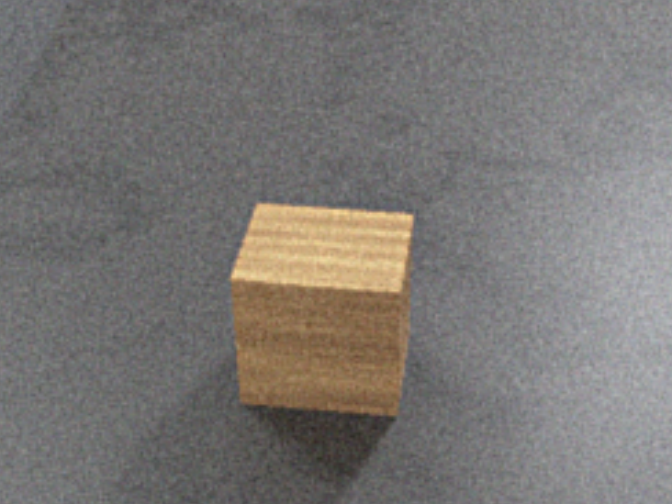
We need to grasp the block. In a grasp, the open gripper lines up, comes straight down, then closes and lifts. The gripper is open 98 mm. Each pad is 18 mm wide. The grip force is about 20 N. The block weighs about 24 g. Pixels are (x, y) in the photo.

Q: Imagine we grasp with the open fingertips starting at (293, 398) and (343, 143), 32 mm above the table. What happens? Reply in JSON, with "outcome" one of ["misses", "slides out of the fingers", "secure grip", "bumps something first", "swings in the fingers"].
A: {"outcome": "secure grip"}
